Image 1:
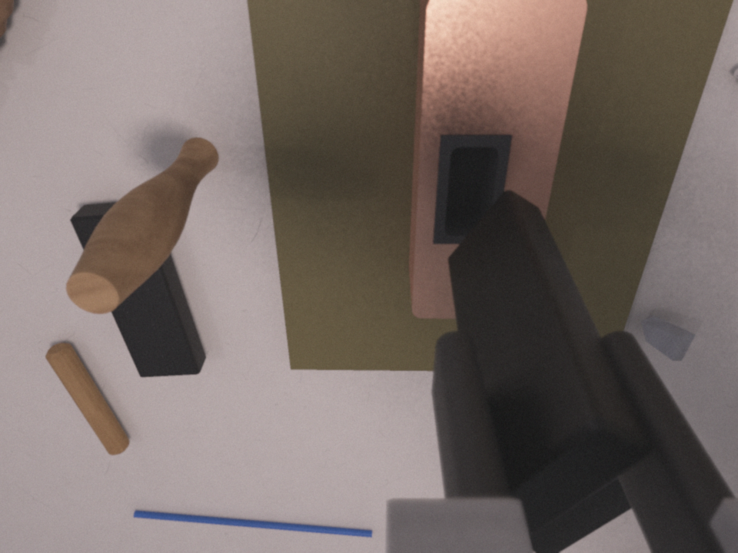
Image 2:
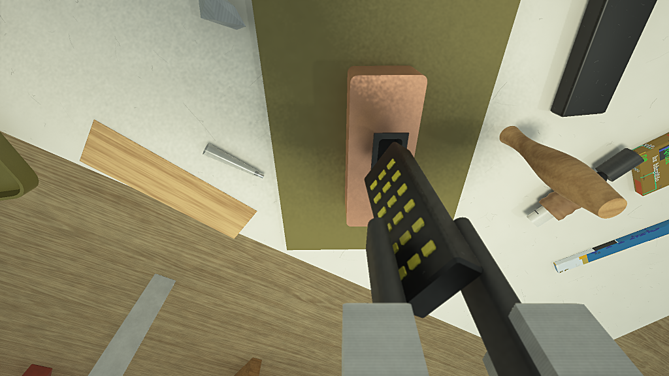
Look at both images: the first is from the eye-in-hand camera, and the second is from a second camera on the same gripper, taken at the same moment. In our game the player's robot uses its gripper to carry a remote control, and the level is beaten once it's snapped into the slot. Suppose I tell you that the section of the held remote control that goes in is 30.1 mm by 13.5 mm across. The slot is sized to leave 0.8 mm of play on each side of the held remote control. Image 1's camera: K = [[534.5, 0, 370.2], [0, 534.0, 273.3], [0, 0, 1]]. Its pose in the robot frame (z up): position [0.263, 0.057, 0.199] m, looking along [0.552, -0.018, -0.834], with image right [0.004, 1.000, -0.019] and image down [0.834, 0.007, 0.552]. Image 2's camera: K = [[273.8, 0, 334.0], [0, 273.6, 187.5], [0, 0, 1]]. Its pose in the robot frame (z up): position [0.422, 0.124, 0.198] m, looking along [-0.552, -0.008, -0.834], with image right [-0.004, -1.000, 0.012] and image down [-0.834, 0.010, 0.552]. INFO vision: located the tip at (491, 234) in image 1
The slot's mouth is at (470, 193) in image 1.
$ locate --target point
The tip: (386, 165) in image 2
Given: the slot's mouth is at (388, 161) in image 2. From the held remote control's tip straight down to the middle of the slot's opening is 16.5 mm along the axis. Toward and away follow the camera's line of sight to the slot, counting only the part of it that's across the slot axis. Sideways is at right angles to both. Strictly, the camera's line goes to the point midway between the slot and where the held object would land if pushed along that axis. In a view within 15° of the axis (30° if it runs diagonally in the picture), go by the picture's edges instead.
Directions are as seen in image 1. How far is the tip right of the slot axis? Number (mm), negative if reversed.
2.3

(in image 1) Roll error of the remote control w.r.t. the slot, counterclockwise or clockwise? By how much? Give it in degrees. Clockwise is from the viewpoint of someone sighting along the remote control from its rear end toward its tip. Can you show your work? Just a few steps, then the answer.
Across its tip, its midline runs from (464, 266) to (522, 200)
Matched to the slot, that would run from (486, 272) to (497, 193)
So it's rolled about 32° clockwise
=> clockwise, 32°

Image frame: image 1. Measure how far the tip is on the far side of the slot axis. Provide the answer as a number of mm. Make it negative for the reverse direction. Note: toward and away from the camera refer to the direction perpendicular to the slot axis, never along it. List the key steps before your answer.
Image 1: tip at (491, 234), slot at (470, 193)
Image 2: tip at (386, 165), slot at (388, 161)
Let g be the gap along the axis, d the offset away from image 1's camera, and s the offset to the right in image 1
s ≈ 2.3 mm
In image 1 it looks 14.0 mm out along the axis: 0.45 g + 0.89 d - 0.01 s = 14.0
In image 2 it looks 1.8 mm out along the axis: 0.5 g - 0.86 d - 0.02 s = 1.8
Solving: g = 16.5 mm, d = 7.4 mm
=> 7.4

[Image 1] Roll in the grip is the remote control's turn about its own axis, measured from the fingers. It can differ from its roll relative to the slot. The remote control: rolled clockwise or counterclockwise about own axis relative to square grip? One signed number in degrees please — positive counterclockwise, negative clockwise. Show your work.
Across its tip, its midline runs from (464, 266) to (522, 200)
Square in the fingers, that would run from (486, 272) to (497, 193)
So it's rolled about 32° clockwise
=> -32

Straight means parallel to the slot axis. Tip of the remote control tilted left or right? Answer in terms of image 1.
Right

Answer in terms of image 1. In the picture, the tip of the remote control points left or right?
right

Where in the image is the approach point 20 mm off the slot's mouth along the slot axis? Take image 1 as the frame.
(479, 222)

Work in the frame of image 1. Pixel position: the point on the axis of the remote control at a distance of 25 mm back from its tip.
(505, 280)

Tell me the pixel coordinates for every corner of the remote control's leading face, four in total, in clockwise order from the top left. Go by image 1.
(507, 190), (536, 209), (478, 274), (450, 258)

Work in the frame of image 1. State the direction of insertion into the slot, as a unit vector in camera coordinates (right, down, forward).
[0.02, -0.55, 0.83]

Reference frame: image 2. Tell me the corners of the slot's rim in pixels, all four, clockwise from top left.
(379, 139), (403, 138), (396, 181), (375, 181)

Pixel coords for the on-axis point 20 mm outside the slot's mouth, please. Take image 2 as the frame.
(394, 177)

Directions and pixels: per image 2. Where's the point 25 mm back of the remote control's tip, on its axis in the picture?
(395, 188)

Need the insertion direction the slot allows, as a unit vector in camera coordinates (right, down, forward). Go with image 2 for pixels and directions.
[-0.01, -0.55, 0.83]

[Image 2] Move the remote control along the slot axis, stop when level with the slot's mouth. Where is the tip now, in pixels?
(381, 153)

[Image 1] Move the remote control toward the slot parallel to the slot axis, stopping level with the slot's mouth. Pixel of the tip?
(483, 210)
